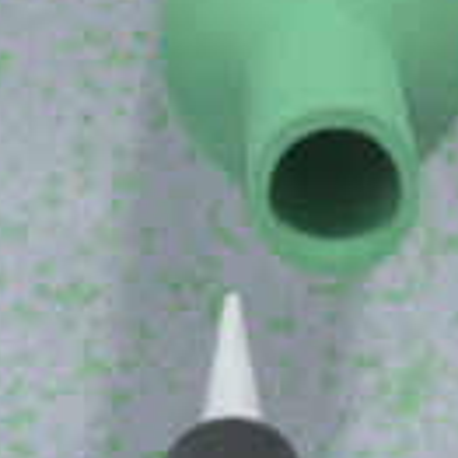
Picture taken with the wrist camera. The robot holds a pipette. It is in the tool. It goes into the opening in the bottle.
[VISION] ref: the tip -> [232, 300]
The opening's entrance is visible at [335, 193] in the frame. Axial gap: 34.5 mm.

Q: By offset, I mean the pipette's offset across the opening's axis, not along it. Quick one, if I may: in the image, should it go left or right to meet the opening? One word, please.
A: right

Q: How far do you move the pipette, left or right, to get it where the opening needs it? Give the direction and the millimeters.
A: 9.3 mm right

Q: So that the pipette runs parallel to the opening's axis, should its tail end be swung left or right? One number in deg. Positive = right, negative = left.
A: 0

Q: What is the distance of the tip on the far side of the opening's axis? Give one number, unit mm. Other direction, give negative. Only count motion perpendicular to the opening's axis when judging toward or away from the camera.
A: -3.5

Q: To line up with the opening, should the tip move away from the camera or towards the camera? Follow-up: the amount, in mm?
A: 3.5 mm away

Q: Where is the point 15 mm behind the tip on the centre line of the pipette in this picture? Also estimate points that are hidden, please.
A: [232, 374]

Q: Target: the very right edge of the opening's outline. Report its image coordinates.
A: [402, 188]

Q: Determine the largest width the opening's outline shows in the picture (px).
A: 135

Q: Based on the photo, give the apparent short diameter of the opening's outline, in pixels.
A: 130

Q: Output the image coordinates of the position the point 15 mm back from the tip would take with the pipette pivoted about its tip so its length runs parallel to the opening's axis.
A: [232, 374]

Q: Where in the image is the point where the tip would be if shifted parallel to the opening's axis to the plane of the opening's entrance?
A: [232, 163]
